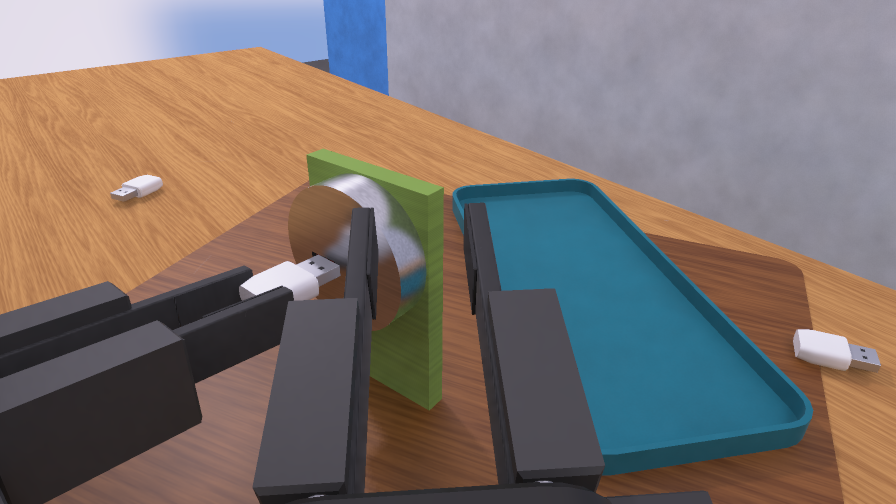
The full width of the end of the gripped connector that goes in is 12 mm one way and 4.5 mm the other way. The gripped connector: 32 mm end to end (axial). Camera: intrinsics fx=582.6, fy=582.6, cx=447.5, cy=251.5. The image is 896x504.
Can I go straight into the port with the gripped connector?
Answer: No. Tilt the gripped connector's rear end 3° down in the image, pivoting on its tip. Shift the gripped connector 2 mm up in the image and 5 mm away from the camera. Then slide it straight in.
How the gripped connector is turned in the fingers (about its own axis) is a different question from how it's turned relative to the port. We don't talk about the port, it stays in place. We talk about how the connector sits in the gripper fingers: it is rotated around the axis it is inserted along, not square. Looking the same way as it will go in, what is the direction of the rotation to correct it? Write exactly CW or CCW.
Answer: CCW
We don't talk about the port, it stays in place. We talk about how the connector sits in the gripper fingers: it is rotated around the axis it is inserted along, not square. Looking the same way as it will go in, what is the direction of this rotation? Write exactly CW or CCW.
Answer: CW
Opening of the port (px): (323, 262)
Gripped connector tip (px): (329, 264)
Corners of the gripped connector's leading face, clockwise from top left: (318, 254), (340, 265), (340, 276), (319, 264)
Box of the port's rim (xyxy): [311, 251, 336, 273]
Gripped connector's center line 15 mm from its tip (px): (295, 281)
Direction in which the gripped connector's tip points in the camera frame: [0.64, -0.36, 0.67]
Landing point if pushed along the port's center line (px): (332, 263)
